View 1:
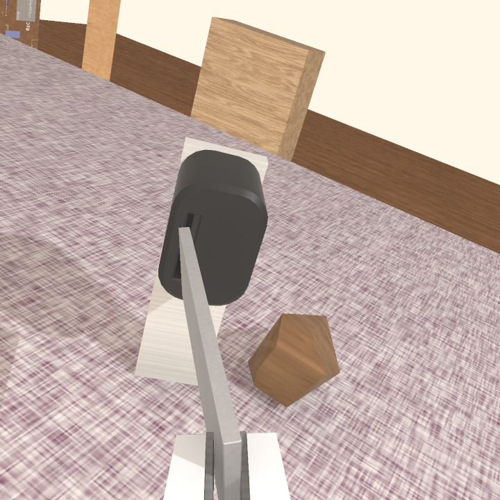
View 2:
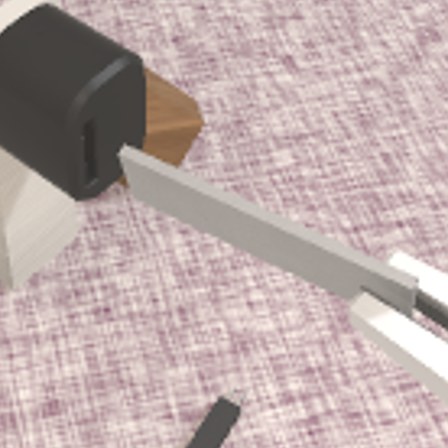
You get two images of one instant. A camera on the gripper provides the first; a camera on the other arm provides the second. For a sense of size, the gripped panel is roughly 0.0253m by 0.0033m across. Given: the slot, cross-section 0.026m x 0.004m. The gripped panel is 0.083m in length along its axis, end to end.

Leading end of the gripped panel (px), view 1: [185, 262]
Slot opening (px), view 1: [186, 248]
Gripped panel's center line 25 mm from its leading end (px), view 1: [195, 307]
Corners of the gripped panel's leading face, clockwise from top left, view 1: [178, 227], [189, 226], [192, 294], [182, 295]
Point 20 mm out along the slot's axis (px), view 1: [182, 278]
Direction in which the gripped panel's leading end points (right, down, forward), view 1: [-0.21, -0.49, 0.84]
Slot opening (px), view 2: [91, 153]
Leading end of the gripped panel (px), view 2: [128, 171]
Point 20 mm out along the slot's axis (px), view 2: [144, 188]
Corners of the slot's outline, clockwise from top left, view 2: [84, 125], [94, 118], [97, 179], [88, 186]
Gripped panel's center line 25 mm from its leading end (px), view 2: [206, 208]
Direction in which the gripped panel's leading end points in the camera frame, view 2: [-0.82, -0.38, 0.44]
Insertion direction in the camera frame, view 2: [-0.71, -0.48, 0.51]
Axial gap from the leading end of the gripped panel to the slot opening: 0.014 m
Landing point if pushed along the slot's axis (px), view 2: [91, 146]
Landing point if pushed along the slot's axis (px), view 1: [187, 241]
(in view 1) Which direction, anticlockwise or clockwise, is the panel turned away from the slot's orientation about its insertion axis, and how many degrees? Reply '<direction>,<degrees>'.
anticlockwise,14.3
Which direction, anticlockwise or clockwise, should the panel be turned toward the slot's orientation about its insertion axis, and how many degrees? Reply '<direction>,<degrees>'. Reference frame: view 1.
clockwise,14.3
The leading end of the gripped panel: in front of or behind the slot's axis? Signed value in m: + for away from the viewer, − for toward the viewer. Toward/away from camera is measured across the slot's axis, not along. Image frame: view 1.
-0.003
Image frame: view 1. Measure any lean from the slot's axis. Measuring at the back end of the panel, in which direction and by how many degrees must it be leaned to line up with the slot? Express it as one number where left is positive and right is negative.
+9.2°
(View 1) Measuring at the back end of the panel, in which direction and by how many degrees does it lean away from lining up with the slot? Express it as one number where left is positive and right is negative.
-9.2°
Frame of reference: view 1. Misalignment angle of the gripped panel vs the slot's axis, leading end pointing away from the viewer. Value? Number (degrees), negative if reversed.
-0.4
